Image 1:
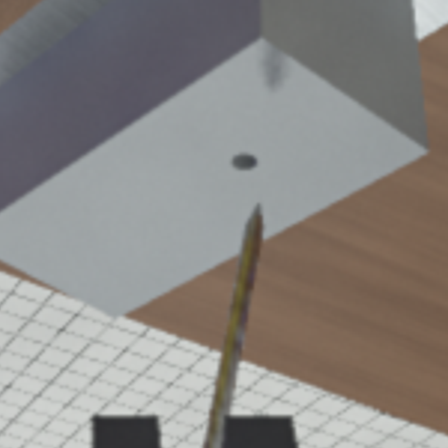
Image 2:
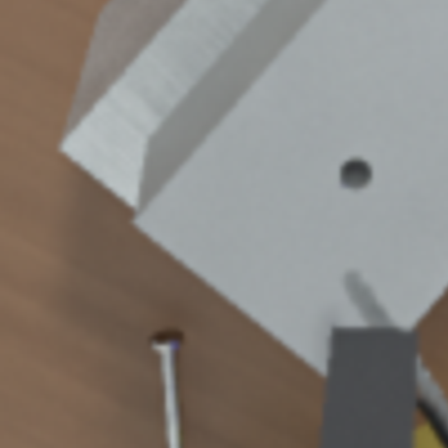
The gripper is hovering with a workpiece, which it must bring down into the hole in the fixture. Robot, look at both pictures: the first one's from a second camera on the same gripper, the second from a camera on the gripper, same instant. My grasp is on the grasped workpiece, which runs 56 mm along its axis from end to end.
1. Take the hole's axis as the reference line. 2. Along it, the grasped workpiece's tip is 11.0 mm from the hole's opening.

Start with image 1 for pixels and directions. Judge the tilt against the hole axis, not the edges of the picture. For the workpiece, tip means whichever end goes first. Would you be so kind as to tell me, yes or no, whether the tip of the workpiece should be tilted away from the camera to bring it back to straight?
Yes
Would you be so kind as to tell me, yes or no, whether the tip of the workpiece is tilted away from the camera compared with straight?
No
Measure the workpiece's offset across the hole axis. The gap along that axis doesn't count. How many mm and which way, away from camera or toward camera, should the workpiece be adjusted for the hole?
6.1 mm away from the camera.
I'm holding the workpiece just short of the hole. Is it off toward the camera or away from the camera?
It's off toward the camera.
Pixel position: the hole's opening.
[244, 162]
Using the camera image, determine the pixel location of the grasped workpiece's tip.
[259, 203]
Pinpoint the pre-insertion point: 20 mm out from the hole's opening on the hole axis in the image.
[243, 290]
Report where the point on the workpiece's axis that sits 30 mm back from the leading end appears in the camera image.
[217, 429]
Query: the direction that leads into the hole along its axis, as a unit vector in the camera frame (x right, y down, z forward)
[0.10, -0.76, 0.65]
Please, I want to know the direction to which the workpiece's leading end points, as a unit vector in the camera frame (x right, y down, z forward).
[0.24, -0.79, 0.56]
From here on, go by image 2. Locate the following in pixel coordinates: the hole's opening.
[355, 174]
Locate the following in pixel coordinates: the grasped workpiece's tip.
[346, 271]
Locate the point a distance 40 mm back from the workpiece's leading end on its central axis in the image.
[441, 417]
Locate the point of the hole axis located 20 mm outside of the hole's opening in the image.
[366, 243]
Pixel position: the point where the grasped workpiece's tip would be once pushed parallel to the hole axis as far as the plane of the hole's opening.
[341, 232]
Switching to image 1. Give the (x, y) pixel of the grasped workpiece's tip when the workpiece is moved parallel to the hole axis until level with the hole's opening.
[259, 133]
